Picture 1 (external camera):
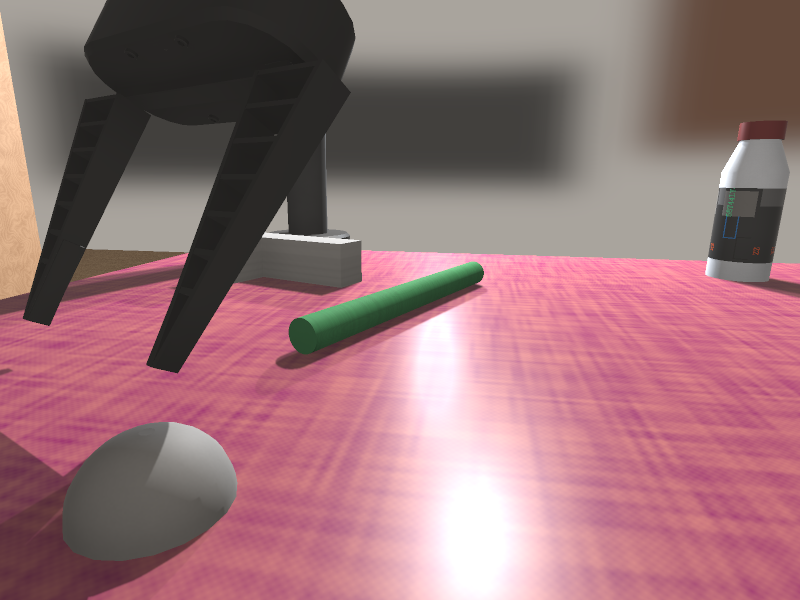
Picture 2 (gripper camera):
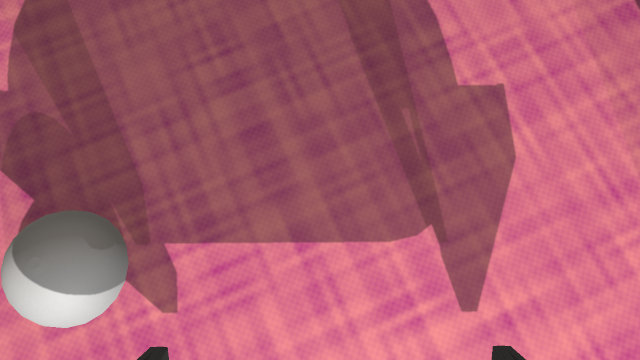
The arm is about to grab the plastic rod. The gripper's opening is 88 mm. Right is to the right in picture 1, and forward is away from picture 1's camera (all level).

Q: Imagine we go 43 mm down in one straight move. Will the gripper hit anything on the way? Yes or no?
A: Yes
